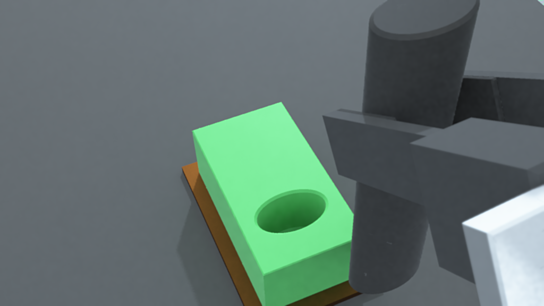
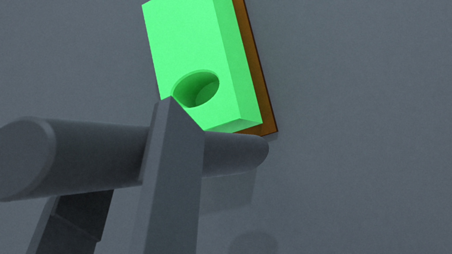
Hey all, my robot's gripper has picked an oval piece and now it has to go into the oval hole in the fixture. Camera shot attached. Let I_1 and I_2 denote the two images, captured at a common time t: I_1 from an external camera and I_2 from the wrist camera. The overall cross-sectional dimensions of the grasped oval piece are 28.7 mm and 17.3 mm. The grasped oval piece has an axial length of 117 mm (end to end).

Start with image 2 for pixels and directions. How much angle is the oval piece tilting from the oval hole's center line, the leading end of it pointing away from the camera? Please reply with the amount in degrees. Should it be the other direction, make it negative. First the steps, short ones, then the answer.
Leading end at [242, 154]
50 mm back along its center line: [183, 155]
If it were straight, that would be at [185, 154]
The difference has a component of 2.0 px further from the camera
At about 2.33 px/mm, that's 2.0 / 2.33 = 0.9 mm
Its tail end leans asin(0.9 / 50) = 1° that way, so its leading end points nearer to the camera
Answer: -1

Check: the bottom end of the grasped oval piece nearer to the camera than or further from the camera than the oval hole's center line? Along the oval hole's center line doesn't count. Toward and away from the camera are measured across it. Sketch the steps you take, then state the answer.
Image 2: leading end at [242, 154], oval hole at [194, 89]
Image 1: leading end at [384, 270], oval hole at [291, 210]
Let g be the gap along the axis, d the offset away from image 2's camera, and s the offset downward in image 2
s ≈ 27.8 mm
In image 2 it looks -30.3 mm out along the axis: 0.54 g + 0.83 d - 0.1 s = -30.3
In image 1 it looks 33.5 mm across the axis (right is positive): -1.0 d - 0.02 s = 33.5
Solving: g = 1.4 mm, d = -34.1 mm
Answer: Nearer

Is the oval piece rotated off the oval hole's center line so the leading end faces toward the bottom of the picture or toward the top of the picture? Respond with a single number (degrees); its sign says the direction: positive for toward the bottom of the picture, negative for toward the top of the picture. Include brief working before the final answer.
Leading end at [242, 154]
50 mm back along its center line: [183, 155]
If it were straight, that would be at [185, 154]
The difference has a component of 2.3 px toward the bottom of the picture
At about 2.74 px/mm, that's 2.3 / 2.74 = 0.8 mm
Its tail end leans asin(0.8 / 50) = 1° that way, so its leading end points toward the top of the picture
Answer: -1

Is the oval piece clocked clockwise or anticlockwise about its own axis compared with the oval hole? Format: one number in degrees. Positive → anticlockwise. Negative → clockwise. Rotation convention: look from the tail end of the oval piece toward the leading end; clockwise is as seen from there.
4
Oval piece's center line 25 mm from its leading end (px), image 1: [390, 231]
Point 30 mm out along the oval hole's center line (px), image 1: [291, 161]
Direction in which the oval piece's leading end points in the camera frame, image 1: [0.05, 0.65, 0.76]
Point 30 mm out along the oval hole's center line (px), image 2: [159, 79]
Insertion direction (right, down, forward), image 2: [0.45, 0.07, 0.89]
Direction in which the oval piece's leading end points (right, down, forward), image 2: [0.47, 0.05, 0.88]
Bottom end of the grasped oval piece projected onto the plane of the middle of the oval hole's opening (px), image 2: [244, 154]
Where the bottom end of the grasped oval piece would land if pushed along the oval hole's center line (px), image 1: [383, 273]

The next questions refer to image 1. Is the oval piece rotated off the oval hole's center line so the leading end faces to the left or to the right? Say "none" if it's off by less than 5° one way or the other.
none

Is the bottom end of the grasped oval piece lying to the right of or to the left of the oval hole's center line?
Right
